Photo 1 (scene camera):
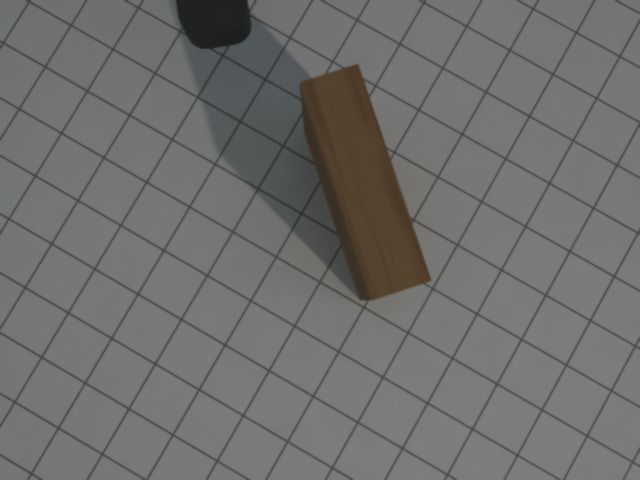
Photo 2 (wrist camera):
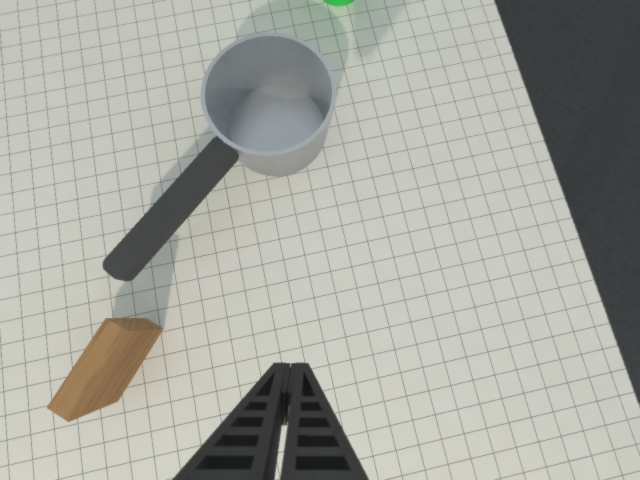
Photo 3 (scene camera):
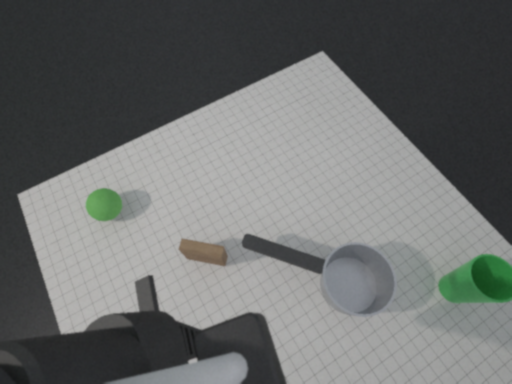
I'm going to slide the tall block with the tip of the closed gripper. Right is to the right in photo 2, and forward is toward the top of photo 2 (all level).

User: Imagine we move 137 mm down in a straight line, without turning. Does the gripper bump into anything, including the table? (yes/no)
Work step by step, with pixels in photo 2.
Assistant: Path of the gripper's tip: (291, 377) to (304, 348)
Height above the table: 206 mm to 69 mm
Nothing is in the way.
Answer: no
